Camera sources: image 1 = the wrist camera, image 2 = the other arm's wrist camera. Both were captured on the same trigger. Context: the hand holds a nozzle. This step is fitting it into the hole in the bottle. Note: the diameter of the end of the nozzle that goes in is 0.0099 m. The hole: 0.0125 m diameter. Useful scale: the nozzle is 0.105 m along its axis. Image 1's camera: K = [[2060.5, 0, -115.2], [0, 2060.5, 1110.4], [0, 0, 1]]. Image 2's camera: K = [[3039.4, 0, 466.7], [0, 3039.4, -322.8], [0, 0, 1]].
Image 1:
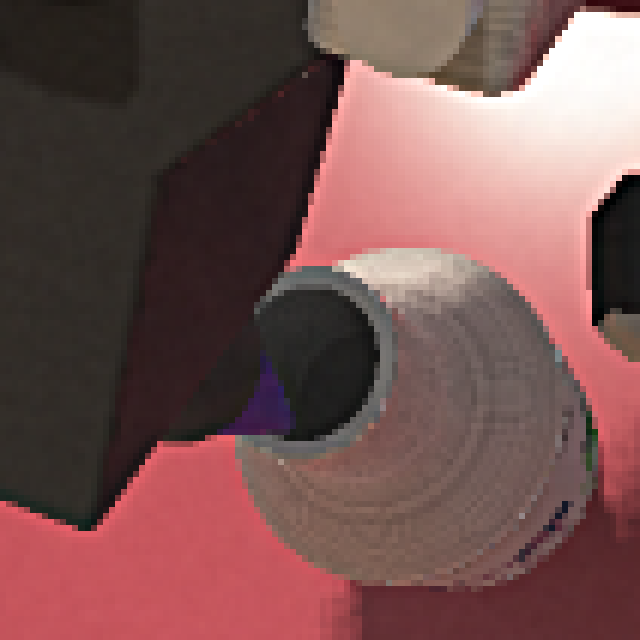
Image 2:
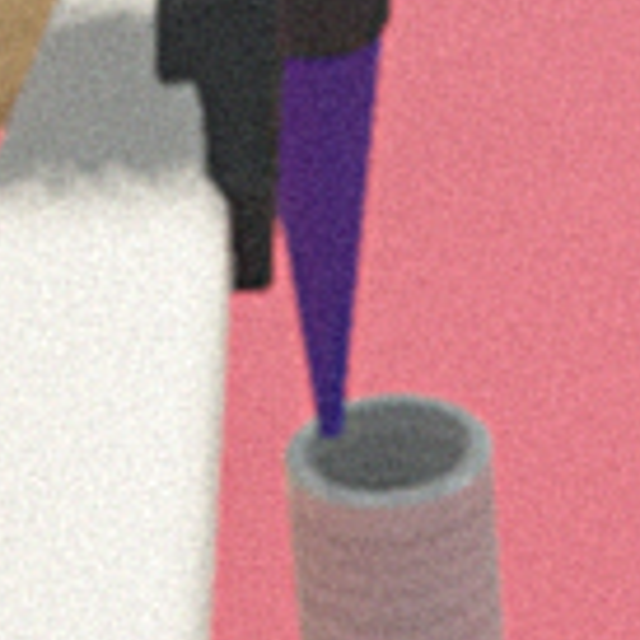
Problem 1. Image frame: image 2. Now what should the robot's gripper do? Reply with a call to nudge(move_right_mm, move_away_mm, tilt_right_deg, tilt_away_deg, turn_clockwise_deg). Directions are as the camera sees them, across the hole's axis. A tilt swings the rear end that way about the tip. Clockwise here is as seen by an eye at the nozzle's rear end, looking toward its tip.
nudge(4.2, -2.3, -2, -1, 0)
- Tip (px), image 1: [282, 420]
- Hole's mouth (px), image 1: [304, 363]
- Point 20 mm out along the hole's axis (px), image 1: [257, 335]
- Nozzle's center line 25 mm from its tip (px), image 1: [213, 379]
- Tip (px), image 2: [330, 432]
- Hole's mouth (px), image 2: [387, 445]
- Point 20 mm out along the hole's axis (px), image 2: [368, 204]
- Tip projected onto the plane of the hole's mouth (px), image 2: [330, 434]
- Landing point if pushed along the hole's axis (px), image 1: [283, 420]
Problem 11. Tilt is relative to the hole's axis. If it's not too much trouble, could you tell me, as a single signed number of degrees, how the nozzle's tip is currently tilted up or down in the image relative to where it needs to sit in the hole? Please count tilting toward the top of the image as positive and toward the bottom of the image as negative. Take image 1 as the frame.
-2°
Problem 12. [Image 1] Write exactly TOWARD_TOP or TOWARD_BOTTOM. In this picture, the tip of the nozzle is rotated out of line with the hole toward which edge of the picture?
TOWARD_BOTTOM
